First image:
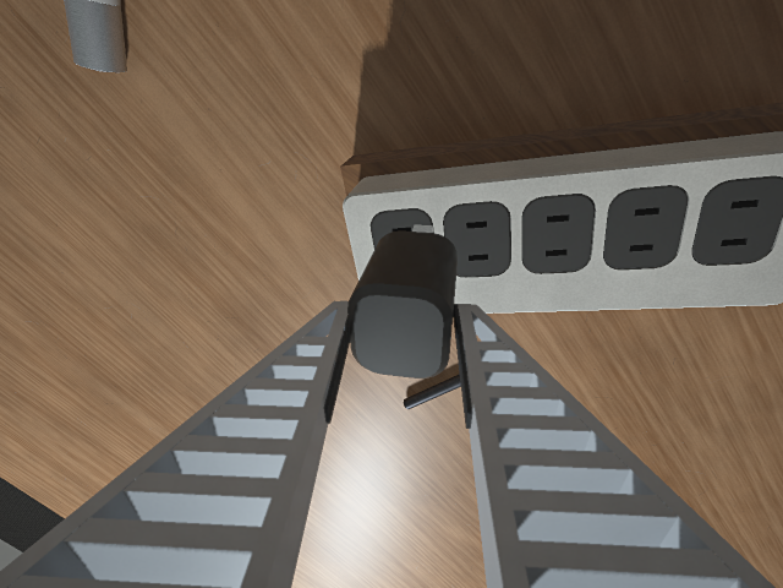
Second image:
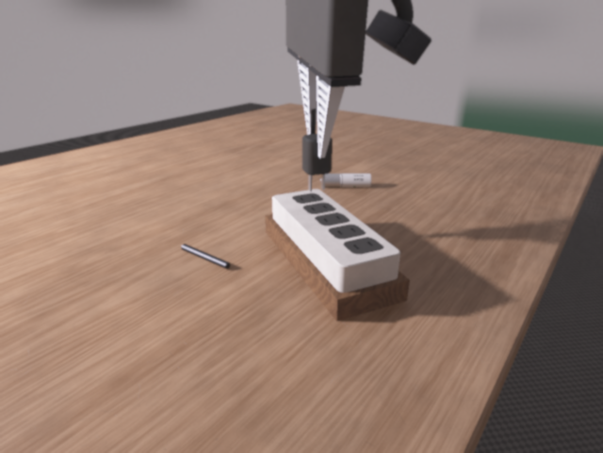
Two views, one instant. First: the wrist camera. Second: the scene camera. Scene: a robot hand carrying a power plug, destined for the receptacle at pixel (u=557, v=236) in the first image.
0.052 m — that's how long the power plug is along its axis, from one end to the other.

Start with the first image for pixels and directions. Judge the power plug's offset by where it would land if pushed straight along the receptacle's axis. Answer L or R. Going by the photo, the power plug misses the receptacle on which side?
L
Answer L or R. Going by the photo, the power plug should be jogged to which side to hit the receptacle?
R
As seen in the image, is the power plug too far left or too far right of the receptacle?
Too far left
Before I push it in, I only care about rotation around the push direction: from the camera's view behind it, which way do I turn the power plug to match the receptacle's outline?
Counterclockwise
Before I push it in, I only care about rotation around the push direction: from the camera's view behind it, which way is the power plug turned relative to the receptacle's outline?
Clockwise
